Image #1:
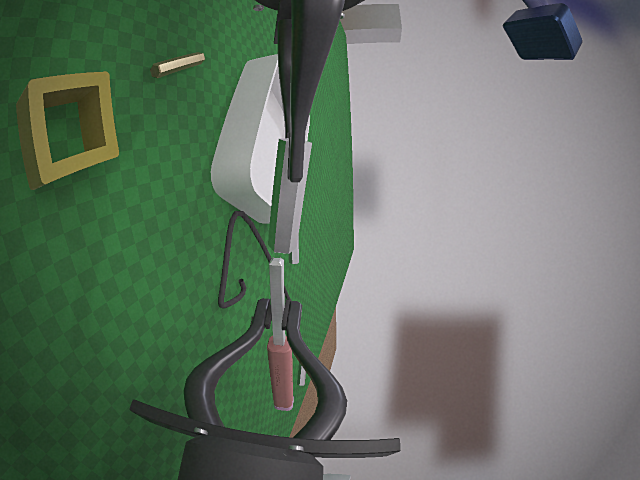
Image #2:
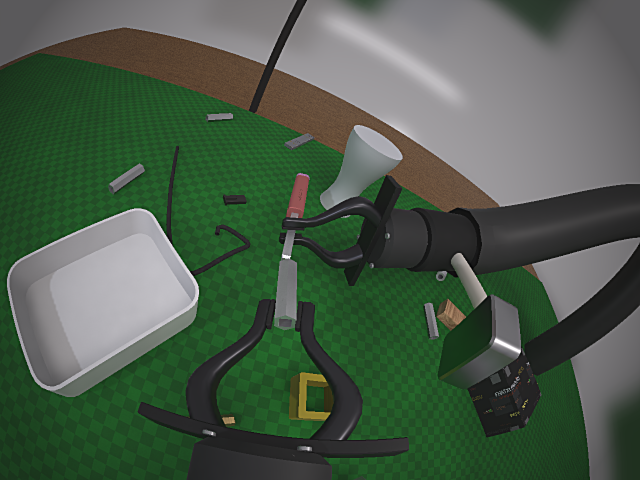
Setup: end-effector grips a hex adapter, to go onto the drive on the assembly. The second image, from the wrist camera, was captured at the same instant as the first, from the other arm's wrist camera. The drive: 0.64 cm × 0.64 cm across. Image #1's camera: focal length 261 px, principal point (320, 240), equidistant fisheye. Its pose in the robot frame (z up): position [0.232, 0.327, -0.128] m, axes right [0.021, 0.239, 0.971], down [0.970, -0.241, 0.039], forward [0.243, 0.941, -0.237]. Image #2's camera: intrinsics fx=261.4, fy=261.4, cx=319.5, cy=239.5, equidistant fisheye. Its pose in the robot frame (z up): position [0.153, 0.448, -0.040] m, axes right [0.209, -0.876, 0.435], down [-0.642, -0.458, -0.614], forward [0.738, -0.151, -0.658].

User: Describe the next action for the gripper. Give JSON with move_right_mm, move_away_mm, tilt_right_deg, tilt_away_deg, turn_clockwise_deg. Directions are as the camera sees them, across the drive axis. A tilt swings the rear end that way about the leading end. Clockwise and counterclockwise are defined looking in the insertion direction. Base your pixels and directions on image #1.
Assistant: {"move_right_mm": -2.8, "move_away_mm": 2.9, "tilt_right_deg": -5, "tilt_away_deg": 5, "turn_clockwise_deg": 6}
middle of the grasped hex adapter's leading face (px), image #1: (282, 246)
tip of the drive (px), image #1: (276, 259)
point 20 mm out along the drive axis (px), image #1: (276, 219)
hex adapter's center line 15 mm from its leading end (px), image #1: (285, 216)
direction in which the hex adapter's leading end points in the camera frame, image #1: [-0.16, 0.88, 0.46]
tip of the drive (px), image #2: (285, 260)
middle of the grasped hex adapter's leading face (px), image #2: (288, 265)
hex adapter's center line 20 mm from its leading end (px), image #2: (286, 286)
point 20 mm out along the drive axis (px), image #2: (281, 281)
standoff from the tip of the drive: 0.0080 m
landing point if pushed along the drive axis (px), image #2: (289, 257)
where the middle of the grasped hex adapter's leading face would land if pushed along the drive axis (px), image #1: (282, 262)

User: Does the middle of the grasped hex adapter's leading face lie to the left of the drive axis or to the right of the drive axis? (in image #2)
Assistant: right

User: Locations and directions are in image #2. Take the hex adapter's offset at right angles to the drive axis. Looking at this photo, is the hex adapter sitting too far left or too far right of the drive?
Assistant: It's sitting too far right.

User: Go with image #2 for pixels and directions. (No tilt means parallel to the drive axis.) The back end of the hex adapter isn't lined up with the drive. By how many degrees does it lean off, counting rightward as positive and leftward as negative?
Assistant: +4°

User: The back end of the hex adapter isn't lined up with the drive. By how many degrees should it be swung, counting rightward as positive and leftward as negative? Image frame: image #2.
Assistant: -4°
